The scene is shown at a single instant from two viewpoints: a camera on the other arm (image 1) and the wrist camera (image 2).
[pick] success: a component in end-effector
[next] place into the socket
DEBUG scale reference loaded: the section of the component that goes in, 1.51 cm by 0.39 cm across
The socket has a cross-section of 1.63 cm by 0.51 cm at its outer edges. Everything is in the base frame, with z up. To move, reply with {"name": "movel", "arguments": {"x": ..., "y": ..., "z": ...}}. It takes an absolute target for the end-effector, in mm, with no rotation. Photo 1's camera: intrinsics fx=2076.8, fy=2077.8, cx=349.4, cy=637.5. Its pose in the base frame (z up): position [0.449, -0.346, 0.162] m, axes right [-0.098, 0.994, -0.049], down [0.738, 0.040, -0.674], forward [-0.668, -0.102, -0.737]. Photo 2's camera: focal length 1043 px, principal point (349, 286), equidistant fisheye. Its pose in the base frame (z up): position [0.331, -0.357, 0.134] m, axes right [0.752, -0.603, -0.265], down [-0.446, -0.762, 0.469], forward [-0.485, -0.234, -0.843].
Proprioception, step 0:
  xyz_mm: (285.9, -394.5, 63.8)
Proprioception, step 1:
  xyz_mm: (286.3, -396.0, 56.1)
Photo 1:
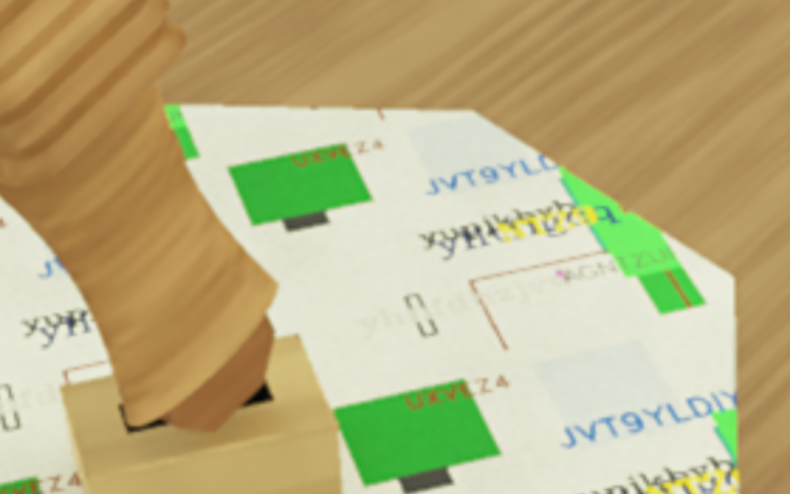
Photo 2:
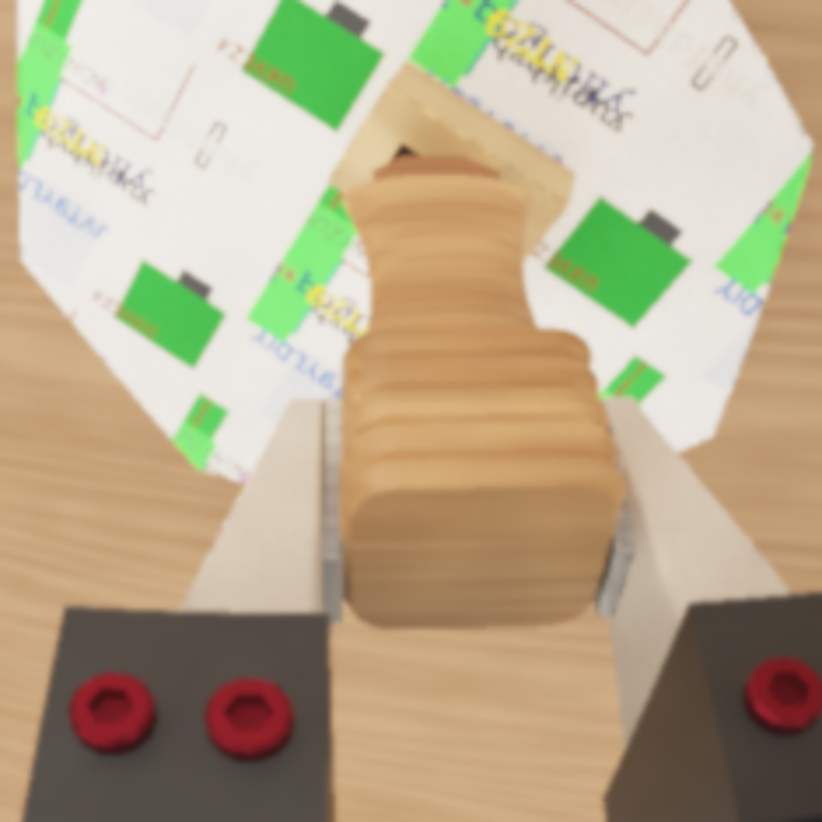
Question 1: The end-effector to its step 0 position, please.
{"name": "movel", "arguments": {"x": 285.9, "y": -394.5, "z": 63.8}}
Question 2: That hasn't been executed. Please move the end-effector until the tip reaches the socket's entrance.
{"name": "movel", "arguments": {"x": 284.7, "y": -400.5, "z": 54.8}}
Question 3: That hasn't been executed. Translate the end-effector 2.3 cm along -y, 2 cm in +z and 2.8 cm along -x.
{"name": "movel", "arguments": {"x": 258.3, "y": -419.0, "z": 76.1}}
